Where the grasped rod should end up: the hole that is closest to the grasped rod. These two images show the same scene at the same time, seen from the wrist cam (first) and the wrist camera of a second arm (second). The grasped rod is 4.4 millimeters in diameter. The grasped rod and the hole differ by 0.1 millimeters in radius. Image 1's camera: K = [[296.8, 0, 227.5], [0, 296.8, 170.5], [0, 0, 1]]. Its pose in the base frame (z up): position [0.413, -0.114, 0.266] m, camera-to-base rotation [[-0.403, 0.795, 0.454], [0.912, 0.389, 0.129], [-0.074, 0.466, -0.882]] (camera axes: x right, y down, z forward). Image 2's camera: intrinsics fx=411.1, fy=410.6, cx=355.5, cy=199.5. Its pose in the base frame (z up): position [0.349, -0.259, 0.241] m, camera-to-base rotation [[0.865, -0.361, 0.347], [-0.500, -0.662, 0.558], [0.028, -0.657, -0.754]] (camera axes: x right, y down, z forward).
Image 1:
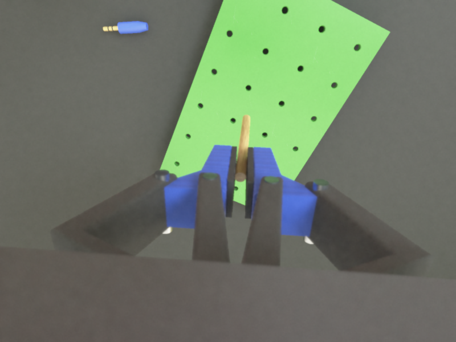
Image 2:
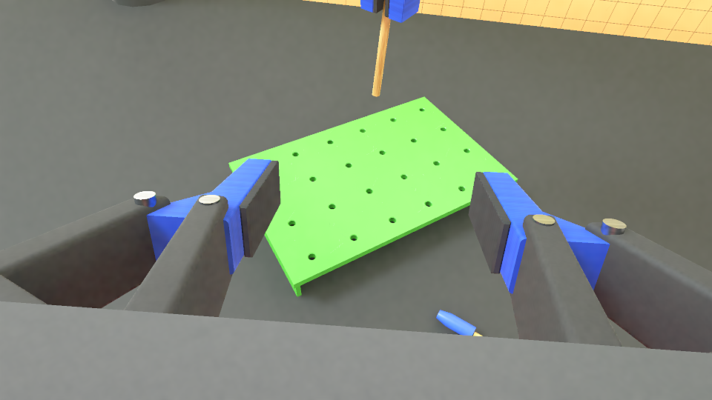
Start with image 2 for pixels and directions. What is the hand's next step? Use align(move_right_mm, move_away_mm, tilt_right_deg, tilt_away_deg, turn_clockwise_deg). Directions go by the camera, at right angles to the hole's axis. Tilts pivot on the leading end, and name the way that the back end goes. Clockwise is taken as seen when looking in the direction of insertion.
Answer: align(0.6, 0.9, -3, -3, 0)
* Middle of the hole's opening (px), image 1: (248, 88)
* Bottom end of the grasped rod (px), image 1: (246, 118)
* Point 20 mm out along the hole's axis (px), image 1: (247, 94)
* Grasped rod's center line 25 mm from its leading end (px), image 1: (244, 137)
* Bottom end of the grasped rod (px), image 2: (375, 94)
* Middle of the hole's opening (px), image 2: (369, 190)
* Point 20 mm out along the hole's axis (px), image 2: (371, 171)
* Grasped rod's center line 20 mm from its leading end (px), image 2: (380, 61)
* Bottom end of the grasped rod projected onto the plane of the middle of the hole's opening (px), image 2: (368, 191)
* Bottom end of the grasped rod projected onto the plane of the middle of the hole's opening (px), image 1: (248, 86)
